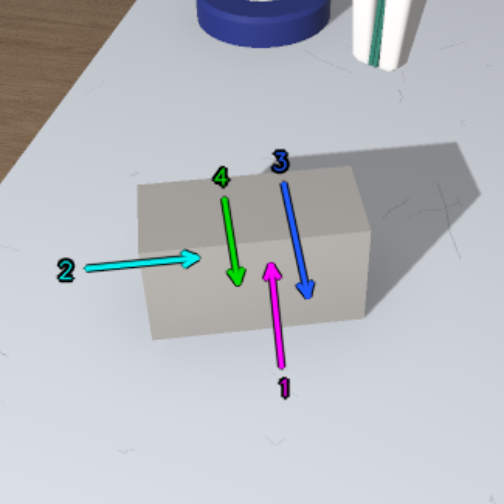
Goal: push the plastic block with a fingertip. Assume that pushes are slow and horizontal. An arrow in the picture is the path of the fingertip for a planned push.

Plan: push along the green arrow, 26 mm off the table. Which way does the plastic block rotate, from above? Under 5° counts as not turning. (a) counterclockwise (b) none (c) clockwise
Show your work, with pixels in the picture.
The push goes from (224, 199) to (237, 282).
In the picture, it goes mostly down.
The center of mass is at (251, 252).
The push's line passes left of the center of mass.
Pushing down, left of the center of mass, turns it counterclockwise.
Answer: a
